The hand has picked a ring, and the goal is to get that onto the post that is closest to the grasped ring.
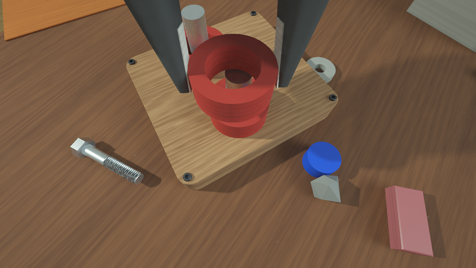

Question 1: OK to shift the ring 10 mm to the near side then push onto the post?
Not yet. That move goes the wrong way. Move the ring 10 mm to the far side. Then push it straight on.
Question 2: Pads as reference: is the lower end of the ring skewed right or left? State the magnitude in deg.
Left, 0.9°
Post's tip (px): [238, 72]
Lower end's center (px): [233, 88]
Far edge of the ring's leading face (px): [233, 58]
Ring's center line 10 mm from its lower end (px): [232, 74]
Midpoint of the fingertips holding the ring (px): [233, 85]
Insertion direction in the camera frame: [0.01, 0.43, 0.90]
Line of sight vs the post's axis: 41.6°
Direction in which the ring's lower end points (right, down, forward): [0.00, 0.42, 0.91]
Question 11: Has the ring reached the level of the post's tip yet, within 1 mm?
Yes
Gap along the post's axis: 1 mm
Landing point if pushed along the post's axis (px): [233, 89]
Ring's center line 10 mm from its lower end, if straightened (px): [232, 74]
